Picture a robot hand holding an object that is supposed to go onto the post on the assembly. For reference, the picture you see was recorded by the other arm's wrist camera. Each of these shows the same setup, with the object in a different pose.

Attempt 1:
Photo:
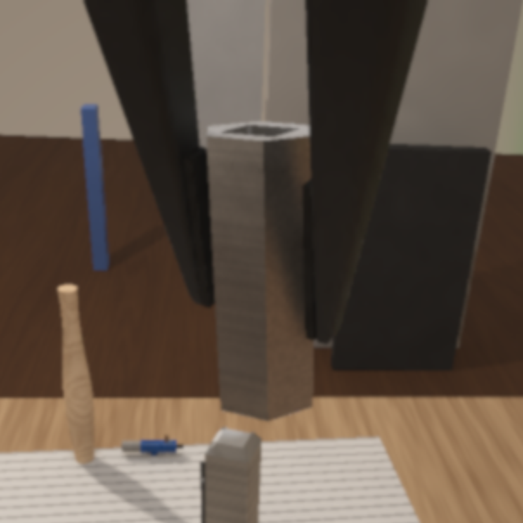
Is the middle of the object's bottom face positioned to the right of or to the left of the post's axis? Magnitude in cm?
0.6 cm right
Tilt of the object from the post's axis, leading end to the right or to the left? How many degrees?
3 degrees right
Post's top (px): (234,437)
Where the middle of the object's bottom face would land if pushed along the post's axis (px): (263,446)

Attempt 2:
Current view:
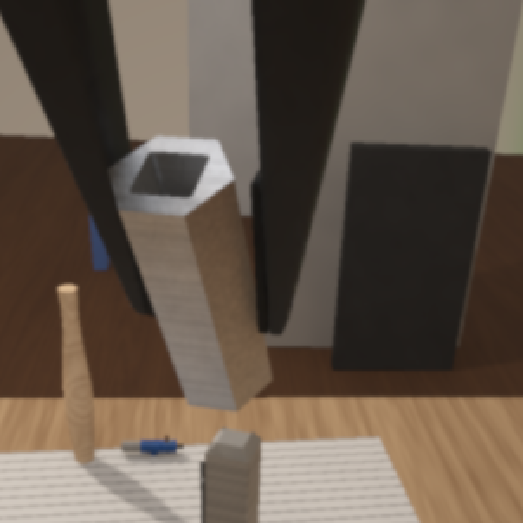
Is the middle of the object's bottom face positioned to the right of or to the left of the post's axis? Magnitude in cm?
0.2 cm left
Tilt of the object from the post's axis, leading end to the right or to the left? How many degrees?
10 degrees right
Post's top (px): (234,437)
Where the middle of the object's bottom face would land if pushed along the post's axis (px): (224,425)

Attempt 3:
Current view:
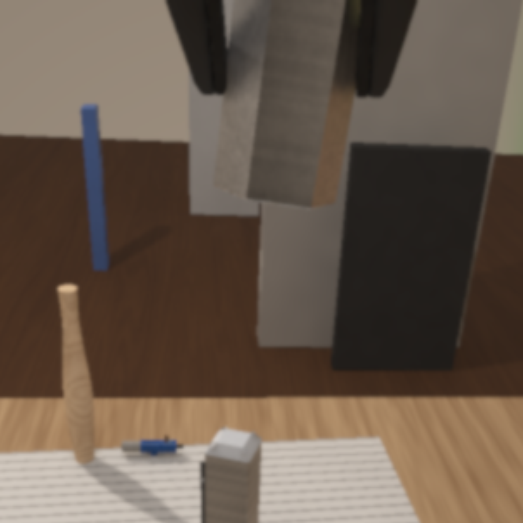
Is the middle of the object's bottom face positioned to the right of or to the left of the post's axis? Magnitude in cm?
0.6 cm right
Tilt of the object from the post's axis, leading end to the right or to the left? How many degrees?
6 degrees left
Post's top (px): (234,437)
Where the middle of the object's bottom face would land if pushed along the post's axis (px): (263,459)

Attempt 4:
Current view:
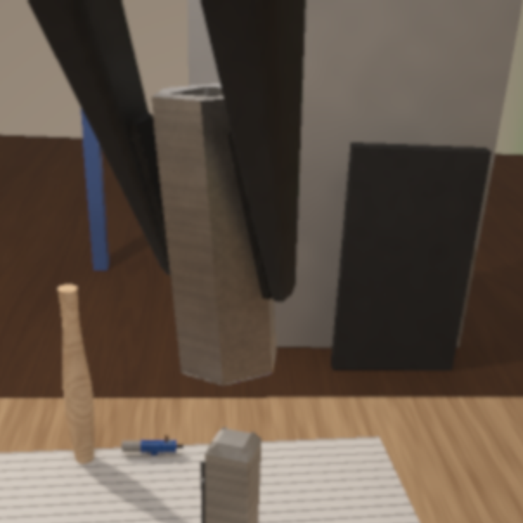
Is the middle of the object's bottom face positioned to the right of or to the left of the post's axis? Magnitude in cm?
0.1 cm left
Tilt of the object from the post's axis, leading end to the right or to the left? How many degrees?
5 degrees right
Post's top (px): (234,437)
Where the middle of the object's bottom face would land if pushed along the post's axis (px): (229,433)

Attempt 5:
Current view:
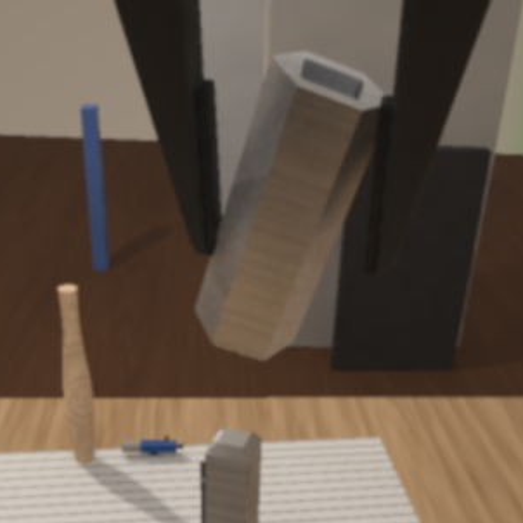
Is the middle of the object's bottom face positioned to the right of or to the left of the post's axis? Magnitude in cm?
0.2 cm right
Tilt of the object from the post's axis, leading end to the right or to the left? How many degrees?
15 degrees left
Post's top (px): (234,437)
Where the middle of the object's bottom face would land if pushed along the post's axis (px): (241,427)

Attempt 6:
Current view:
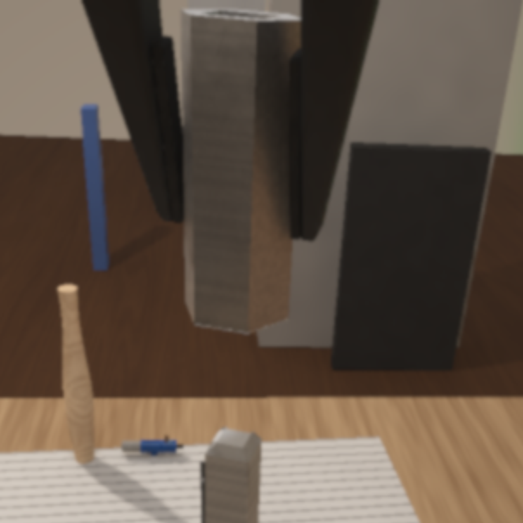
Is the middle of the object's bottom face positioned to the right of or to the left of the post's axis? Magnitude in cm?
0.0 cm
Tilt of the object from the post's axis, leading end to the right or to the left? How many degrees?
0 degrees
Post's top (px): (234,437)
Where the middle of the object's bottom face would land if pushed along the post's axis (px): (234,437)

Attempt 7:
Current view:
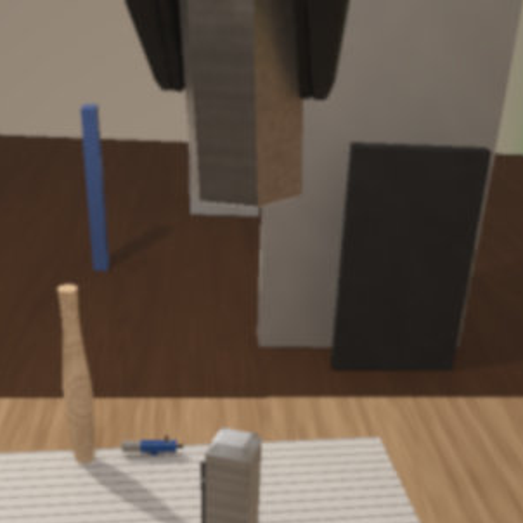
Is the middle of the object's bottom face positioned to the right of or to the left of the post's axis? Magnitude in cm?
0.1 cm right
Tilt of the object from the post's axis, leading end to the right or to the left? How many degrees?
3 degrees right
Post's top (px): (234,437)
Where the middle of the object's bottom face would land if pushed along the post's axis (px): (240,436)
